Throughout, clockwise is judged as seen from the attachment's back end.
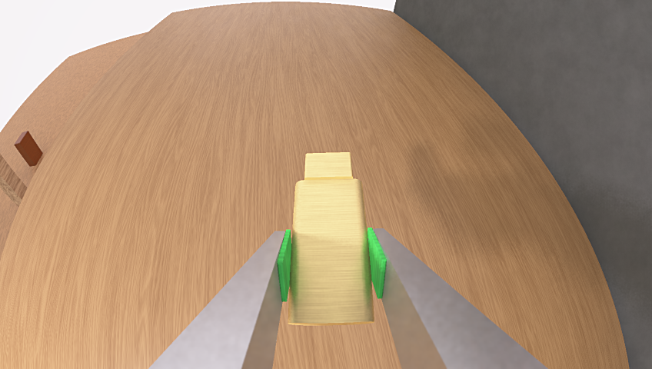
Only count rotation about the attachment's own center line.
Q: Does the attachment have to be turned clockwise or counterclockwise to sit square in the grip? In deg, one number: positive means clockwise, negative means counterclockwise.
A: 2

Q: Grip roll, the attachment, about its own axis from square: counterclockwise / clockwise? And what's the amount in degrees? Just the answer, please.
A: counterclockwise, 2°

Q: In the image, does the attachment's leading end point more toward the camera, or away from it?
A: away
